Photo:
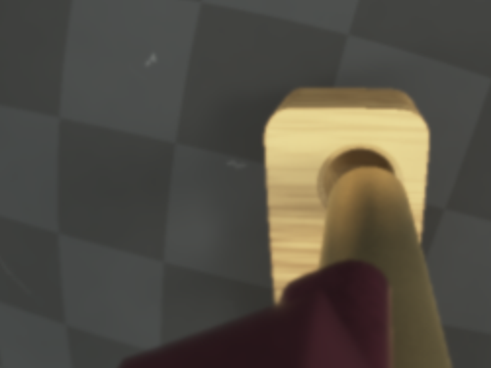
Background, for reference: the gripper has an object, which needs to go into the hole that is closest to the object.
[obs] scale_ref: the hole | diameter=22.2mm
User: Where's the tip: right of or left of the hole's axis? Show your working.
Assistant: Tip at (368,205), hole at (360,185)
Gap along the axis ≈ 17.6 mm
Pushed straight in, it lands at (366,182)
Its miss has a component of 6.7 px right
Scale that way ≈ 3.34 px/mm
Offset = 6.7 / 3.34 = 2.0 mm
So: right

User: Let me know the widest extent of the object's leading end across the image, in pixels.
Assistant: 81

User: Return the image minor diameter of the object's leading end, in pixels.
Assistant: 74

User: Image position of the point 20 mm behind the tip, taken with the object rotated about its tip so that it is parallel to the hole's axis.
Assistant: (371,240)
